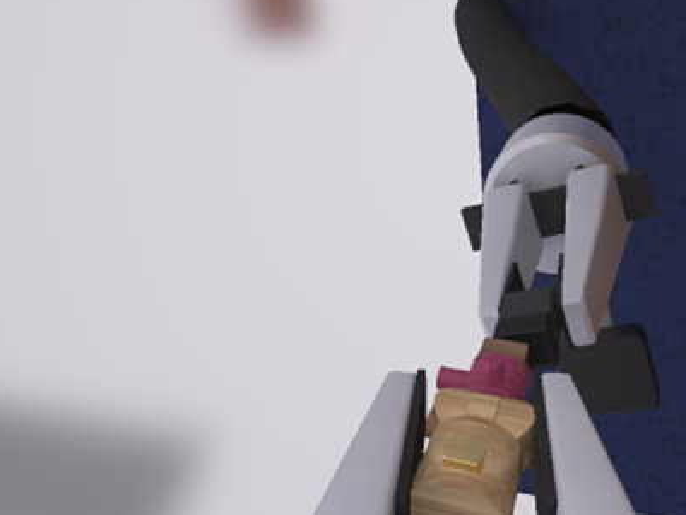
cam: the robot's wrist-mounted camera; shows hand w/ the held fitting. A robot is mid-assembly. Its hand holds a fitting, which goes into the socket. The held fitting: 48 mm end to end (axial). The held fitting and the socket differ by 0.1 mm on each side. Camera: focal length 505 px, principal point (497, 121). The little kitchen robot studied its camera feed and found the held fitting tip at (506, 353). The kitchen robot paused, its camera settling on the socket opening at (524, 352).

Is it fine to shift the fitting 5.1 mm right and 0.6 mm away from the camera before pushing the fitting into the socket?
Not yet. Tilt the fitting's tail end 2° right, pivoting on its tip. Turn it 19° counterclockwise, as seen from its tail end. Then make that move, and slide it straight in.
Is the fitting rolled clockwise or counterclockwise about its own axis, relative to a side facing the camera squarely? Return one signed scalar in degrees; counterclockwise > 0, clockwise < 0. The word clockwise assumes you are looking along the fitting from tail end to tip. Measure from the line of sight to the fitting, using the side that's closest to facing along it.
12
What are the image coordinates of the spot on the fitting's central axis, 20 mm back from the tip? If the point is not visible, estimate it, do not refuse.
(489, 408)
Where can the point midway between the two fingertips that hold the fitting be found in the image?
(478, 397)
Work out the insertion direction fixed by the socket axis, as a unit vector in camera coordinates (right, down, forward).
[0.18, -0.22, 0.96]
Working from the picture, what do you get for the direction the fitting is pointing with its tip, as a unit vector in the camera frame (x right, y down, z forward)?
[0.22, -0.23, 0.95]
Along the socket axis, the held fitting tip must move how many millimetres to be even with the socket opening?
3.3 mm
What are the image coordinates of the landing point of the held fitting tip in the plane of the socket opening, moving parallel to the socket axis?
(507, 345)
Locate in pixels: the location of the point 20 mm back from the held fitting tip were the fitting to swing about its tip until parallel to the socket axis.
(492, 408)
